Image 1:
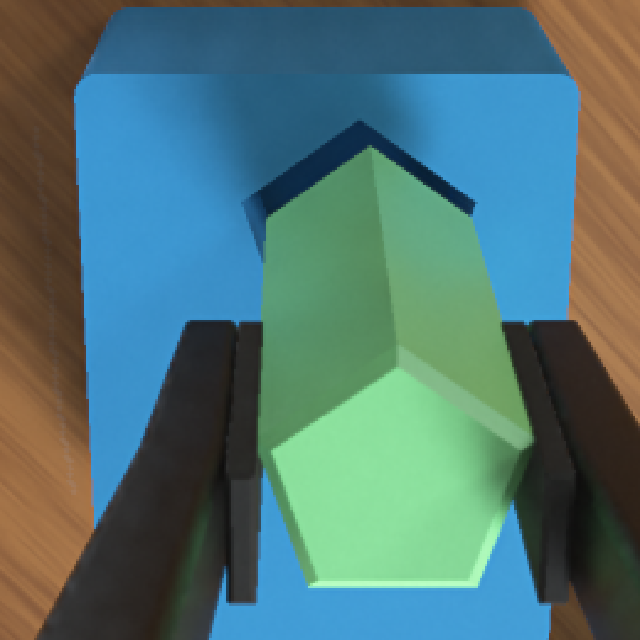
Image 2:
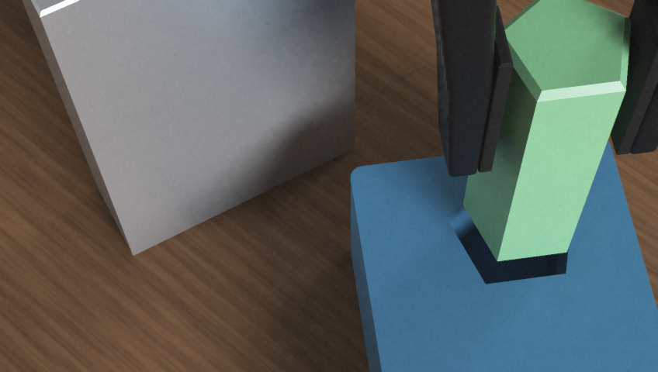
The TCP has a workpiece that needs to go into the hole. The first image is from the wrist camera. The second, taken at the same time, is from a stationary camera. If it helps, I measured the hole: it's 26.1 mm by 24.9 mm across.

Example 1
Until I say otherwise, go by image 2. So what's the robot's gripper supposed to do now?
It's lined up and straight, so slide it straight in.
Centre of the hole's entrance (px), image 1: (358, 238)
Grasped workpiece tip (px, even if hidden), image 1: (368, 246)
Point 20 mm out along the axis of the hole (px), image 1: (364, 300)
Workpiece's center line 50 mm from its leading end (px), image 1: (389, 433)
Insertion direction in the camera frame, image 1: [0.00, -0.36, 0.93]
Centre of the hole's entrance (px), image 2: (514, 228)
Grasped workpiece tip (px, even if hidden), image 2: (521, 216)
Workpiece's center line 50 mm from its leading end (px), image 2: (558, 77)
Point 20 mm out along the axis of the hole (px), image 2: (526, 182)
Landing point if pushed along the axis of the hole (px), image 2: (518, 226)
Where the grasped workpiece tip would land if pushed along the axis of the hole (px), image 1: (367, 234)
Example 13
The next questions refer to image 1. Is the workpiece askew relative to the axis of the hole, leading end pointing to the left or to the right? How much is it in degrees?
0°
